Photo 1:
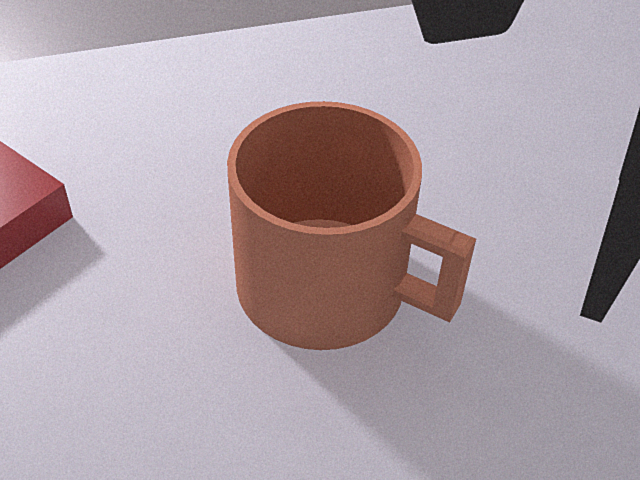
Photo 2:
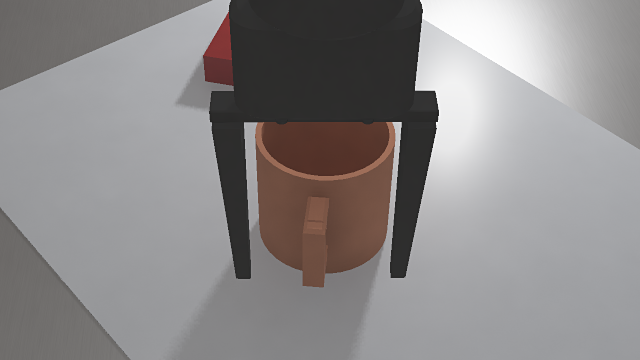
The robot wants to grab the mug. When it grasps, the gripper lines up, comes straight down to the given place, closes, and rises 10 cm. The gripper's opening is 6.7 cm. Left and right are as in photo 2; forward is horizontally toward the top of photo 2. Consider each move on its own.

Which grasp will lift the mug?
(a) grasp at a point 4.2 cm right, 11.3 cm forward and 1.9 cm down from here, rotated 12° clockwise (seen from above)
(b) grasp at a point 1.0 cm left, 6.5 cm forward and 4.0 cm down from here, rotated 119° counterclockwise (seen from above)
(a)
